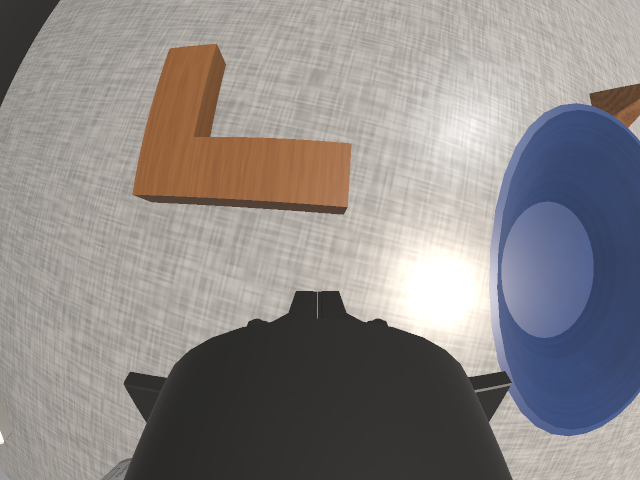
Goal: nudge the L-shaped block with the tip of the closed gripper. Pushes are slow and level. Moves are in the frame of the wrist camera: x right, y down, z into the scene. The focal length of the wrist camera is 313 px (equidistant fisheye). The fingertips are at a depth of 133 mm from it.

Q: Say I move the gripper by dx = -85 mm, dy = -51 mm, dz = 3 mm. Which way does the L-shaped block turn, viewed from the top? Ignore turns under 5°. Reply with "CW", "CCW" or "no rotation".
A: CW

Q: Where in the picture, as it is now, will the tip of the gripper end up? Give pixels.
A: [145, 189]

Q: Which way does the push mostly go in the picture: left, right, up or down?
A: left

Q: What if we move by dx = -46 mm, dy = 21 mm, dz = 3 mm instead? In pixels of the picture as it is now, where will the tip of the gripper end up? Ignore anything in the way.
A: [220, 339]

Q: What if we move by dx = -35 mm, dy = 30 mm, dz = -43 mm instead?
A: [210, 407]
